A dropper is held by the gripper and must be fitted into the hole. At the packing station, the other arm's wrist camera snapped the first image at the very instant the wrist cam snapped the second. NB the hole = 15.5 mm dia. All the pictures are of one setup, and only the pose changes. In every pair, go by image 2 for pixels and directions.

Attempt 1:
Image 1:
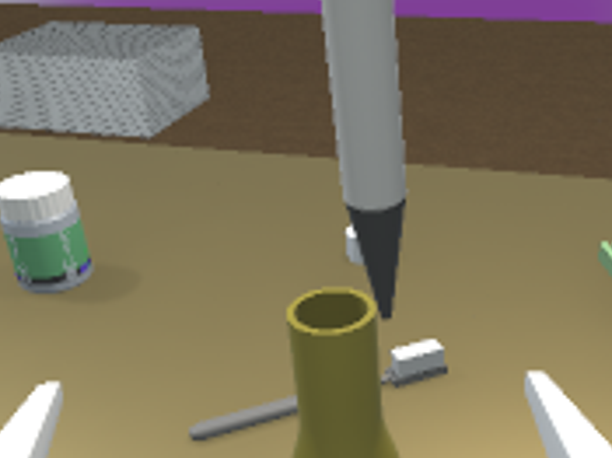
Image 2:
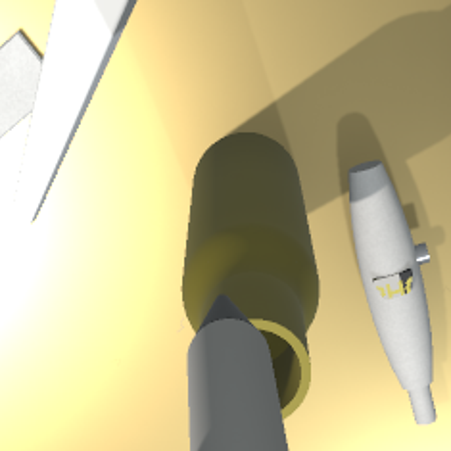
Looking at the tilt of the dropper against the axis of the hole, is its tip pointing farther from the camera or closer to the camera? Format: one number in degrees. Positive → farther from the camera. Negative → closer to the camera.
0
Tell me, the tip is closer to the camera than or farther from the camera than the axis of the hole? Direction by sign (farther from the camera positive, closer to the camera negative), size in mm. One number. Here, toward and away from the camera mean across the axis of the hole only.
-13.3
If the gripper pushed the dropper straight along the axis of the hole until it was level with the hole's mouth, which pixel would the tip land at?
[222, 296]

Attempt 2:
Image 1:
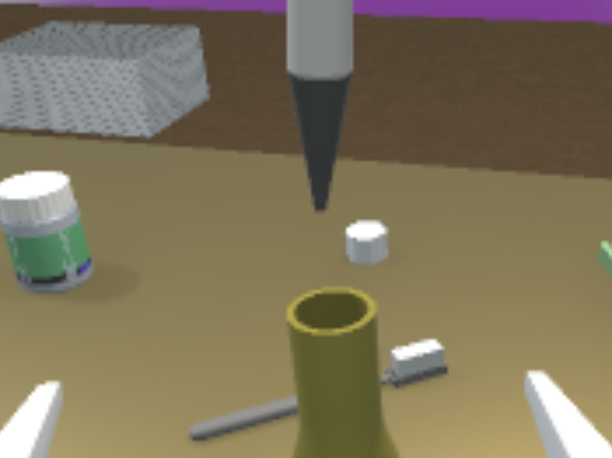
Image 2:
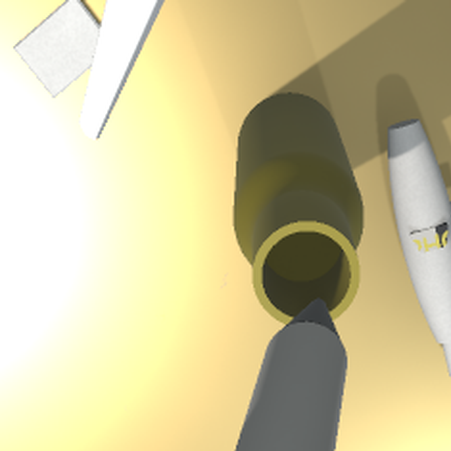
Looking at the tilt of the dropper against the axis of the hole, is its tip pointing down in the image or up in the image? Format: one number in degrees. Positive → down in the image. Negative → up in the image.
-1
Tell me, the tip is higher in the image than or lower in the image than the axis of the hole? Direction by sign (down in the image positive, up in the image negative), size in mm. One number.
-1.3
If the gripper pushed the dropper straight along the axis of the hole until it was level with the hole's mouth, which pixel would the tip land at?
[312, 268]

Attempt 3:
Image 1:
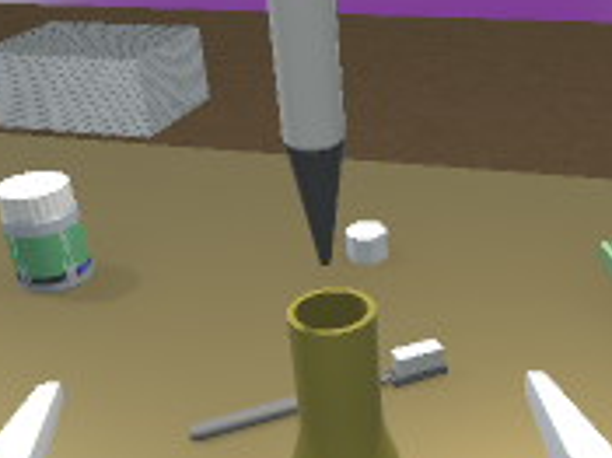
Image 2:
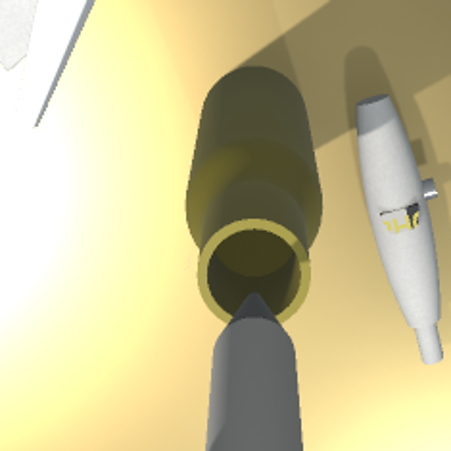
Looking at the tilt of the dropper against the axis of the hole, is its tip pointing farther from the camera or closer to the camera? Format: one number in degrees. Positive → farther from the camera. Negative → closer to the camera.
0
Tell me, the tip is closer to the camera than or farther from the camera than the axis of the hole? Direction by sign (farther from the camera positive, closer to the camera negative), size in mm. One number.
+0.6
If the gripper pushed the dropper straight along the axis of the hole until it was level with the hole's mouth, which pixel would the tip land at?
[254, 279]

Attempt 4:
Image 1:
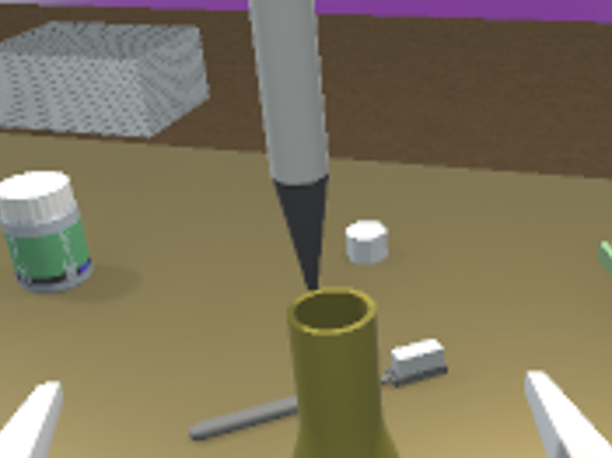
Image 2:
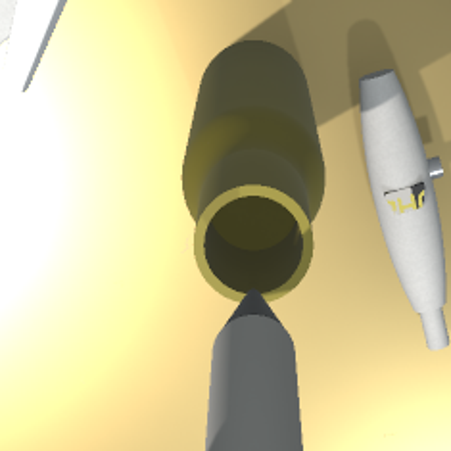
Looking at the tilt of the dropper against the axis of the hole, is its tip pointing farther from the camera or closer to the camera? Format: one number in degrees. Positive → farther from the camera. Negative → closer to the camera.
-1
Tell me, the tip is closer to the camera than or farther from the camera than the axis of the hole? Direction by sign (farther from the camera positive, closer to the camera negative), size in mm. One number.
+7.5
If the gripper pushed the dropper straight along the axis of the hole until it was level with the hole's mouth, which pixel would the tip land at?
[253, 292]

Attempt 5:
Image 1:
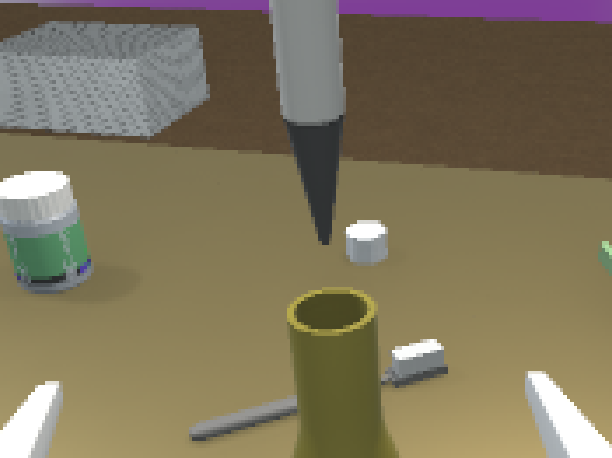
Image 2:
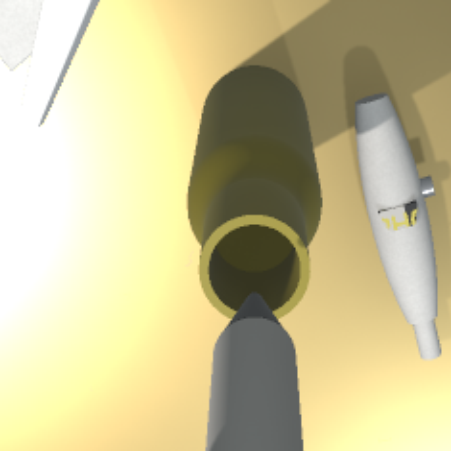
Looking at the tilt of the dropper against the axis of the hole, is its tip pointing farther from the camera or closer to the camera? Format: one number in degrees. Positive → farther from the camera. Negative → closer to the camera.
0
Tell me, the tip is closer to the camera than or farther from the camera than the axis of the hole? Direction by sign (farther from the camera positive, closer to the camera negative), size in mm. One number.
0.0
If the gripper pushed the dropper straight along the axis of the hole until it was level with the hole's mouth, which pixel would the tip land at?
[254, 270]
